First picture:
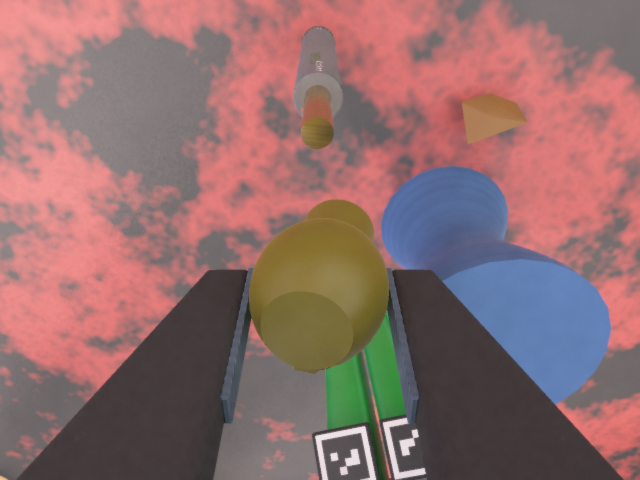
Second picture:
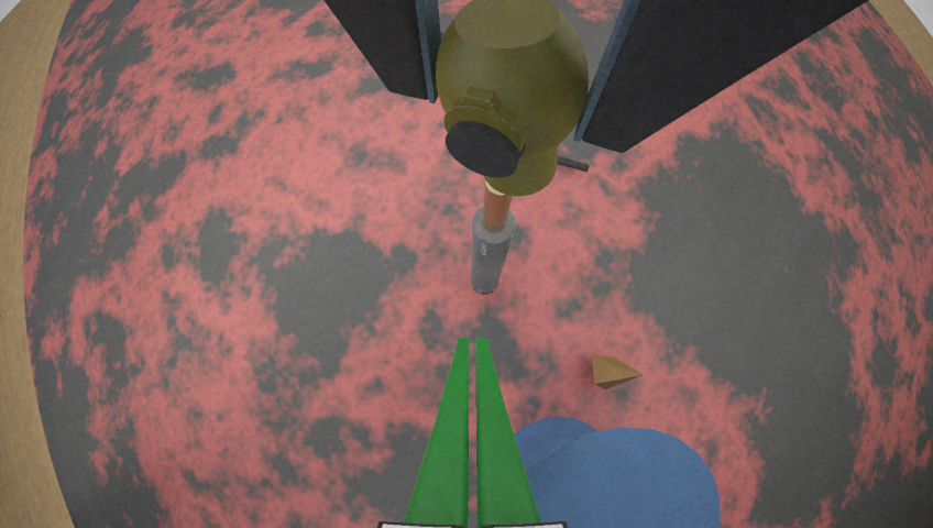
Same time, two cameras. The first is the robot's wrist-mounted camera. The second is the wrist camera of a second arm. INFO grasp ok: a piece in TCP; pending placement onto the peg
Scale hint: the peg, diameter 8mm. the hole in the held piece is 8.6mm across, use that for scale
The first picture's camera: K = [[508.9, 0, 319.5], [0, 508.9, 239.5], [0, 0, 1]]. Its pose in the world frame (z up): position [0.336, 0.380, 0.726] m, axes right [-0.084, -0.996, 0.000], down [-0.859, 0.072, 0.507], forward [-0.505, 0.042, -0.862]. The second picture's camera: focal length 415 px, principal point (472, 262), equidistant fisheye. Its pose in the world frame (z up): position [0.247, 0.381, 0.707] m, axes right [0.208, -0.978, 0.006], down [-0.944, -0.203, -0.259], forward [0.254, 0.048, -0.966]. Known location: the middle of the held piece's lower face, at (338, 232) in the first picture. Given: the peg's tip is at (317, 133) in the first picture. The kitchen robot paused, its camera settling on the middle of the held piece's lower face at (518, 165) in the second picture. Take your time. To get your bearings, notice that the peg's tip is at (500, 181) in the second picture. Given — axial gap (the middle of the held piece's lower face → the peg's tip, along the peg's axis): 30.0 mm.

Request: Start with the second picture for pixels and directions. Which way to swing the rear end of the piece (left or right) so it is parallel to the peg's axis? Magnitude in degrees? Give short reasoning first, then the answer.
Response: Leading end at (518, 165)
30 mm back along its center line: (509, 39)
If it were straight, that would be at (543, 57)
The difference has a component of 36.8 px left
At about 7.67 px/mm, that's 36.8 / 7.67 = 4.8 mm
Its rear end leans asin(4.8 / 30) = 9° that way, so its leading end points right
Final answer: 9° right

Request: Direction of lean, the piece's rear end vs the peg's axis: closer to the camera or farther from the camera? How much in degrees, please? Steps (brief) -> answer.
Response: Leading end at (518, 165)
30 mm back along its center line: (509, 39)
If it were straight, that would be at (543, 57)
The difference has a component of 14.1 px farther from the camera
At about 5.15 px/mm, that's 14.1 / 5.15 = 2.7 mm
Its rear end leans asin(2.7 / 30) = 5° that way, so its leading end points closer to the camera
Final answer: 5° farther

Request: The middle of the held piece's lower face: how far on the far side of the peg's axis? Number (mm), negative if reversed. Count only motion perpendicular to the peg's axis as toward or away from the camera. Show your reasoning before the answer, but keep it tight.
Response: The second picture: leading end at (518, 165), peg at (500, 181)
The first picture: leading end at (338, 232), peg at (317, 133)
Let g be the gap along the axis, d the offset away from the second picture's camera, and s the offset to the right in the second picture
s ≈ 3.3 mm
In the second picture it looks 3.7 mm out along the axis: 0.45 g + 0.89 d - 0.03 s = 3.7
In the first picture it looks 19.3 mm out along the axis: 0.32 g - 0.94 d - 0.11 s = 19.3
Solving: g = 29.8 mm, d = -10.8 mm
Final answer: -10.8

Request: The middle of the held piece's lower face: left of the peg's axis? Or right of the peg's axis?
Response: Right

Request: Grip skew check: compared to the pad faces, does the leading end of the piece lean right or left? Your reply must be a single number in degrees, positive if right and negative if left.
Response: 10
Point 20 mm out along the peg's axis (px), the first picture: (316, 164)
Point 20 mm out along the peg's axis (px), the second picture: (506, 142)
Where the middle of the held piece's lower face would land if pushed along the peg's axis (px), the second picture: (506, 220)
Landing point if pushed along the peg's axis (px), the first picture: (334, 173)
